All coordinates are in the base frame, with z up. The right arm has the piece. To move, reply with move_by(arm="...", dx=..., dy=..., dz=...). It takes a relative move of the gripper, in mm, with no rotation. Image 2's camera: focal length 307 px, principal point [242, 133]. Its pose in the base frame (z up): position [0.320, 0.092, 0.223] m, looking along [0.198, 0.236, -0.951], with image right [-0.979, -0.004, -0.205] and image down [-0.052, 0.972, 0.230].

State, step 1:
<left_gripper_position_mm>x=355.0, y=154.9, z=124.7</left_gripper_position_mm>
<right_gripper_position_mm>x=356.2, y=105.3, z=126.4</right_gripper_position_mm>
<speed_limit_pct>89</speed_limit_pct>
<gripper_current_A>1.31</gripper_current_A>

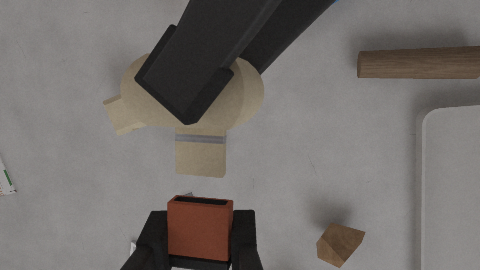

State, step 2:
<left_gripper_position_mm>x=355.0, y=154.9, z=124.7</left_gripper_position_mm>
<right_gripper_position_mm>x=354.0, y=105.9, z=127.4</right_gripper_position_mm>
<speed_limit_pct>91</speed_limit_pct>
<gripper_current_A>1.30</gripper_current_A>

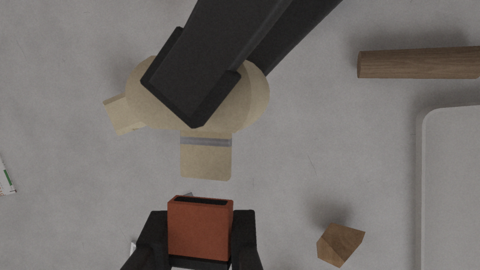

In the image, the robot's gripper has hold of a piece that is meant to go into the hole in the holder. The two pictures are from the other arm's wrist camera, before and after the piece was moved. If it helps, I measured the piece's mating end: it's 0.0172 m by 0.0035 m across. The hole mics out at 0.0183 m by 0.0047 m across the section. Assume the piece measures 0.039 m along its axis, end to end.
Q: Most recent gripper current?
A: 1.30 A
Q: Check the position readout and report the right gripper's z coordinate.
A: 127.4
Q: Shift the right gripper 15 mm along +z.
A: move_by(arm="right", dx=0.0, dy=0.0, dz=15.0)
